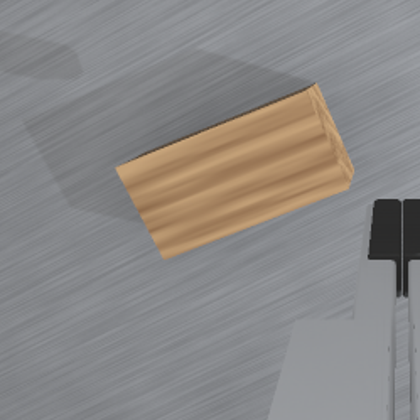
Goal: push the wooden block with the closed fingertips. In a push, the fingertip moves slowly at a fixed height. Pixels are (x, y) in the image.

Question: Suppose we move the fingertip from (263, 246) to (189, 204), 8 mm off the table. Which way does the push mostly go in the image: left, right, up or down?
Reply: left

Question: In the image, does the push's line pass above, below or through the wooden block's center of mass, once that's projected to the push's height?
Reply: Below it

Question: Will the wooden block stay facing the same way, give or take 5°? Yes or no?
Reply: No
